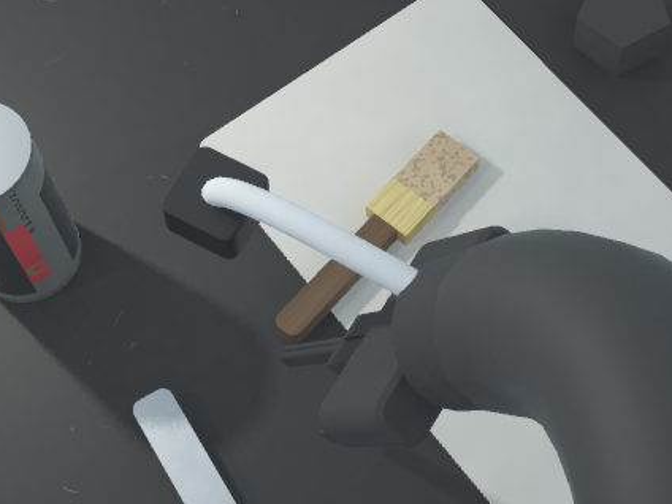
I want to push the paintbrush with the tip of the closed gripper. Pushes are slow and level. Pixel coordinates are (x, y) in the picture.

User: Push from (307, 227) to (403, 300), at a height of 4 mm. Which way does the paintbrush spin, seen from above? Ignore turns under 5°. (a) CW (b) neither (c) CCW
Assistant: c

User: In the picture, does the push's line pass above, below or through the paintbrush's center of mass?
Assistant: Below it

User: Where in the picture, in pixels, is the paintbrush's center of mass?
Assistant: (384, 227)
